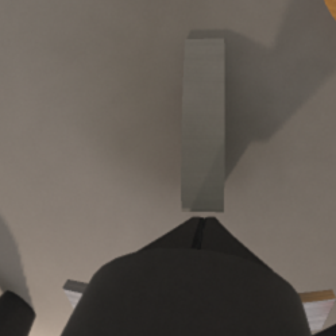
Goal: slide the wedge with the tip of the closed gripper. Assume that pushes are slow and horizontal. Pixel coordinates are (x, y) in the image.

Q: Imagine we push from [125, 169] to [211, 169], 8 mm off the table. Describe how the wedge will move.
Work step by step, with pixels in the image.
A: In the image, it goes mostly right.
The center of mass is at [204, 139].
The push's line passes below the center of mass.
Pushing right, below the center of mass, turns it counterclockwise.
Answer: It slides, and turns counterclockwise by about 30° (seen from above).
